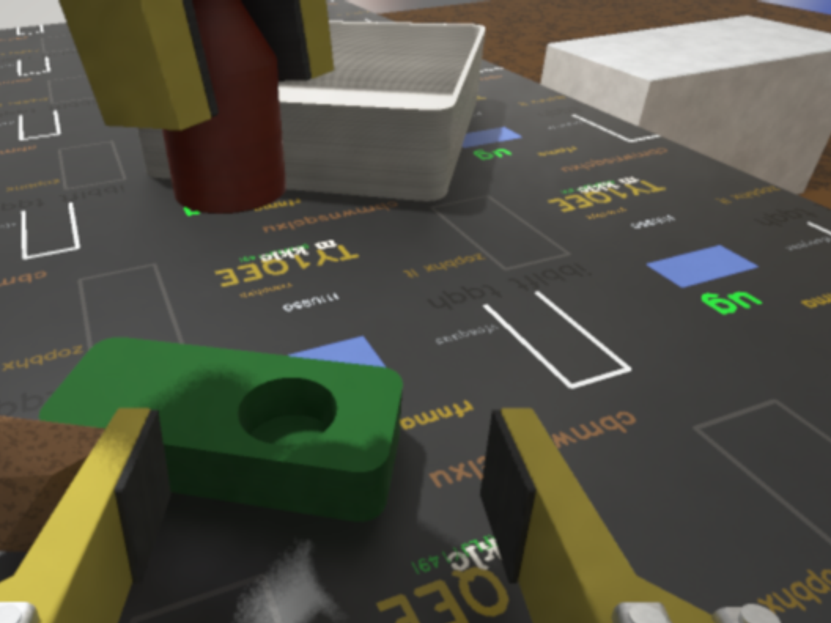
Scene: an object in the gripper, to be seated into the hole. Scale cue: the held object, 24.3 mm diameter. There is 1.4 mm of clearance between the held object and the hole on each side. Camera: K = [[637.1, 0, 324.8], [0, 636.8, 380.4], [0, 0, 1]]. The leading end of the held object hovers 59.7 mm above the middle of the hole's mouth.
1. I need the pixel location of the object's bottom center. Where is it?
[231, 192]
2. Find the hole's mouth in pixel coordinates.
[287, 409]
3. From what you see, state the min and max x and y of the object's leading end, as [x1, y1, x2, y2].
[177, 173, 283, 214]
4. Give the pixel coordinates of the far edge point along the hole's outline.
[283, 377]
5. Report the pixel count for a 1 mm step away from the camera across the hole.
2.5
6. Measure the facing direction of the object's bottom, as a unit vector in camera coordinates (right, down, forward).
[0.04, 0.79, 0.62]
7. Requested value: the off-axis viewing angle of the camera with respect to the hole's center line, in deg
47.6 degrees
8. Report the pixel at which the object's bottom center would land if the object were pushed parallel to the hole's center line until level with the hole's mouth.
[258, 396]
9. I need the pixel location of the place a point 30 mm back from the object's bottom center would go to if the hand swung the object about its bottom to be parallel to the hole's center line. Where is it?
[210, 40]
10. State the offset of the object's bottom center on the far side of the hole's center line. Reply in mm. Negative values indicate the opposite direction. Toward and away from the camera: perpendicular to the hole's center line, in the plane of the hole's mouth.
7
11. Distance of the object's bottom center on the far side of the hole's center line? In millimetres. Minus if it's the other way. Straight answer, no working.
7
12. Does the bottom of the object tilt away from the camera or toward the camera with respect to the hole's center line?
toward
